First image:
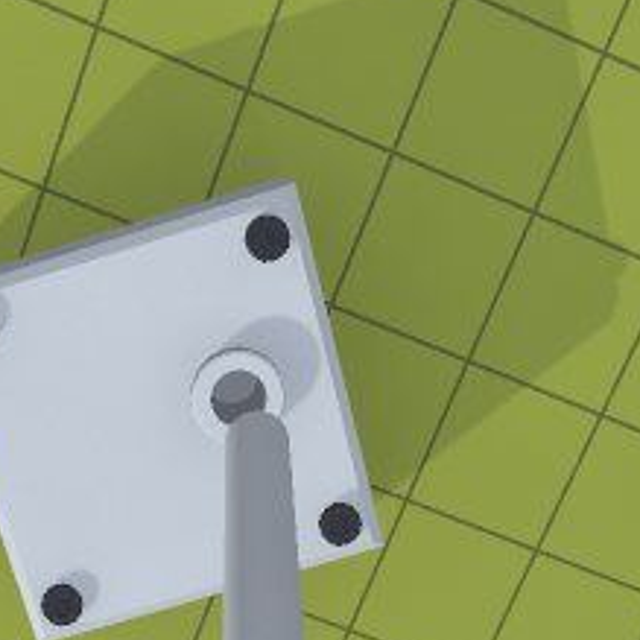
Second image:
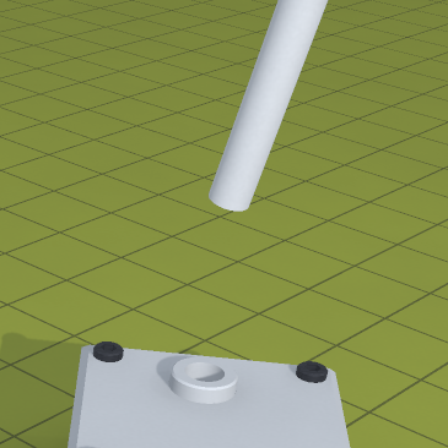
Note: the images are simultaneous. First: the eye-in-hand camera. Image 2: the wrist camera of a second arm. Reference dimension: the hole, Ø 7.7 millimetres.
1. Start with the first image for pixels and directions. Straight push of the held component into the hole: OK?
No. Tilt the held component's back end 3° to the right and 11° toward the top of the picture, pivoting on its leading end. Move the held component 0.6 mm toward the bottom of the picture. Then push it straight in.

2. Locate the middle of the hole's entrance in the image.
(238, 398)

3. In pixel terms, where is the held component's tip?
(257, 441)

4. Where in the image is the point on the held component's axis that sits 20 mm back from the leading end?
(259, 512)

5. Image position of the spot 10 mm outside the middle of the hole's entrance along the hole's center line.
(243, 411)

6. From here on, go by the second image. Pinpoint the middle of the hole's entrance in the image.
(204, 371)

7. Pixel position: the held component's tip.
(228, 200)

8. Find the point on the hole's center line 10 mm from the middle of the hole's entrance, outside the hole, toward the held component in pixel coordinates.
(212, 325)

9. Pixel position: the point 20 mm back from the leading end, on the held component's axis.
(267, 97)

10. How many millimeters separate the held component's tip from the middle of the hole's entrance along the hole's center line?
34.9 mm

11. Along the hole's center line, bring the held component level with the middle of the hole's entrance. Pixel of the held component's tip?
(201, 370)

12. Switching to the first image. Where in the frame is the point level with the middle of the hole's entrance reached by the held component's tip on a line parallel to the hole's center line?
(240, 394)
